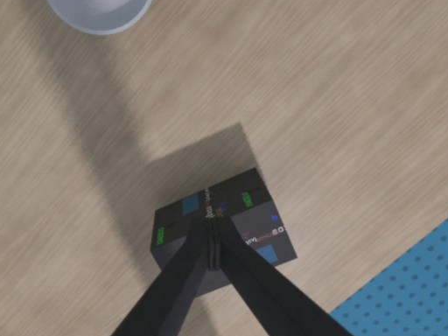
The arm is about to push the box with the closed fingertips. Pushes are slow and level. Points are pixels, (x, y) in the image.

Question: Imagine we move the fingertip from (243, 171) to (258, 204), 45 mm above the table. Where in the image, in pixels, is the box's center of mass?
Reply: (219, 231)

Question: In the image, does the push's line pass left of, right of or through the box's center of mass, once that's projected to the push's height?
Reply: Right of it

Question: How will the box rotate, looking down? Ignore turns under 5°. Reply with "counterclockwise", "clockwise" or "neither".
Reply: clockwise
